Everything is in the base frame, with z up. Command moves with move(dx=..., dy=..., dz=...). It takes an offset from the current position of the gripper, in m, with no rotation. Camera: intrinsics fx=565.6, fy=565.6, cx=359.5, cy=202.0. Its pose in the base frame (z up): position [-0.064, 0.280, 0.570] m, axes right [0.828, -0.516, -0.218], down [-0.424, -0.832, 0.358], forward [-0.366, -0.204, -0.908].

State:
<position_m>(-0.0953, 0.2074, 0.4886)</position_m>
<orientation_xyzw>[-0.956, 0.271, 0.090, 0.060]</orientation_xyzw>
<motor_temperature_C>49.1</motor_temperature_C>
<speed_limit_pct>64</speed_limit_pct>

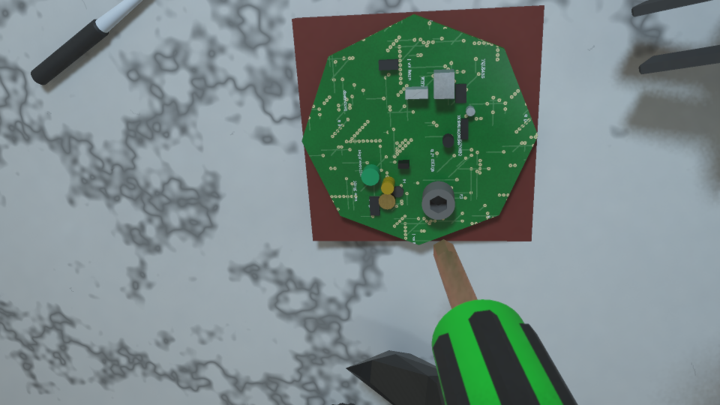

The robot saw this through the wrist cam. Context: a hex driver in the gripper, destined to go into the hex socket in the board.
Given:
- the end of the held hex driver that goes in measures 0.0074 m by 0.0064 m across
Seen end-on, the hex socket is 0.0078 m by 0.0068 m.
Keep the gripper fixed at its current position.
move(dx=0.0000, dy=0.0000, dz=0.0000)
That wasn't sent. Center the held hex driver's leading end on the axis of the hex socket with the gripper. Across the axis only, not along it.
move(dx=-0.0022, dy=-0.0010, dz=0.0001)
